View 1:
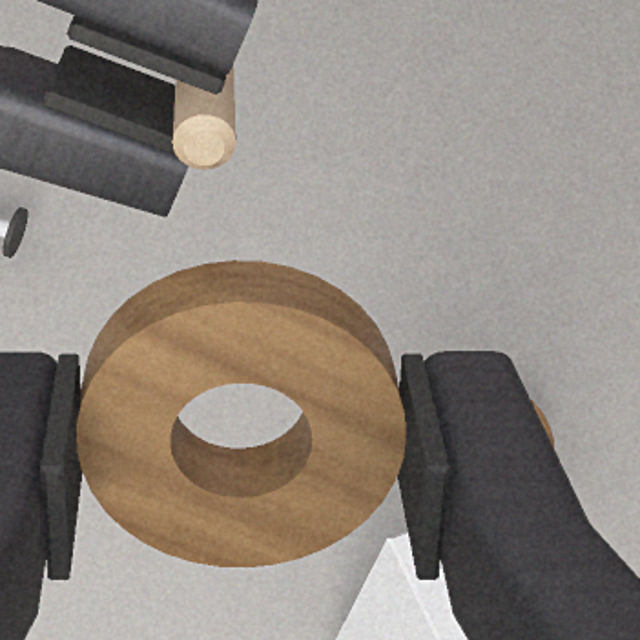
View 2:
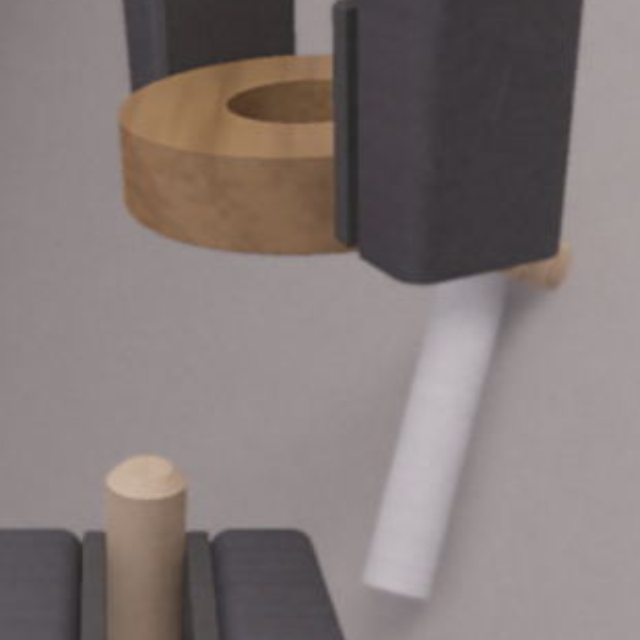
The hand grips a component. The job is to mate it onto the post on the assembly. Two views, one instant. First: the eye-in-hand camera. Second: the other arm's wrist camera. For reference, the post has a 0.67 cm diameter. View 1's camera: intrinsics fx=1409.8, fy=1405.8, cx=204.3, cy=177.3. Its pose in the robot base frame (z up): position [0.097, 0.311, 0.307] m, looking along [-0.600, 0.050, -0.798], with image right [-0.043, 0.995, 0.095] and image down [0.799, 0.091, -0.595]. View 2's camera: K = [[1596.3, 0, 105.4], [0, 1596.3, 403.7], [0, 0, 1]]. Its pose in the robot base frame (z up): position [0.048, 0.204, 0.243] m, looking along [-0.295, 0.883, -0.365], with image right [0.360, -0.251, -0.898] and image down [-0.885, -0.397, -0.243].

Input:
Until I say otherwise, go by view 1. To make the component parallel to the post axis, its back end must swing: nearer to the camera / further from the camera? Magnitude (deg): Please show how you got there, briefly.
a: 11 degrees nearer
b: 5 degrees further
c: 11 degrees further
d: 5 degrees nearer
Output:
Leading end at [239, 393]
10 mm back along its center line: [241, 457]
If it were straight, that would be at [241, 464]
The difference has a component of 6.3 px nearer to the camera
At about 8.11 px/mm, that's 6.3 / 8.11 = 0.8 mm
Its back end leans asin(0.8 / 10) = 5° that way, so its leading end points further from the camera
So: b

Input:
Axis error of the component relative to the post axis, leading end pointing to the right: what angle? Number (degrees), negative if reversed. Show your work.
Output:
Leading end at [239, 393]
10 mm back along its center line: [241, 457]
If it were straight, that would be at [241, 464]
The difference has a component of 0.7 px to the right
At about 10.86 px/mm, that's 0.7 / 10.86 = 0.1 mm
Its back end leans asin(0.1 / 10) = 1° that way, so its leading end points to the left
So: -1

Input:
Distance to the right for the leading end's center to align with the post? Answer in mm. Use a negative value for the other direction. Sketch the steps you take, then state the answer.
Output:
Leading end at [239, 393], post at [204, 148]
Gap along the axis ≈ 21.1 mm
Pushed straight on, it lands at [236, 270]
Its miss has a component of 31.1 px to the right
Scale that way ≈ 9.25 px/mm
Offset = 31.1 / 9.25 = 3.4 mm
So: -3.4

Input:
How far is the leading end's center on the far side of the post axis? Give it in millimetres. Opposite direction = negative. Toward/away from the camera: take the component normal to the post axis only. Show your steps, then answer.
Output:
View 1: leading end at [239, 393], post at [204, 148]
View 2: leading end at [310, 191], post at [146, 467]
Let g be the gap along the axis, d the offset away from view 1's camera, and s the offset to the right in view 1
s ≈ 3.4 mm
In view 1 it looks 24.2 mm out along the axis: 0.5 g + 0.86 d - 0.02 s = 24.2
In view 2 it looks 23.0 mm out along the axis: 0.9 g + 0.17 d + 0.41 s = 23.0
Solving: g = 21.0 mm, d = 16.0 mm
So: 16.0

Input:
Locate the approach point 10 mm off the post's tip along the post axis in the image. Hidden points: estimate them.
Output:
[203, 198]

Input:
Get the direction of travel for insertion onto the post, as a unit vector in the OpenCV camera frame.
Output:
[0.01, -0.52, 0.85]

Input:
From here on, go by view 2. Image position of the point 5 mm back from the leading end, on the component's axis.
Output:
[309, 132]

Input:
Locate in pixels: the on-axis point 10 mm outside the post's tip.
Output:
[148, 356]

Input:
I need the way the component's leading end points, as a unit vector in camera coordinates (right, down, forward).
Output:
[0.07, 0.90, 0.43]

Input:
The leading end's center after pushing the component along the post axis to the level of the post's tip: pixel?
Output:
[297, 422]

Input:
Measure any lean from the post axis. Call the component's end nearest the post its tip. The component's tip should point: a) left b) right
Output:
a

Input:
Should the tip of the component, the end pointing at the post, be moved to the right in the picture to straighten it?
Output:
No

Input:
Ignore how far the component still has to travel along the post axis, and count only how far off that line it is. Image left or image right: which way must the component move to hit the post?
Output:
Image left

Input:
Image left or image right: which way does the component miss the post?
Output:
Image right
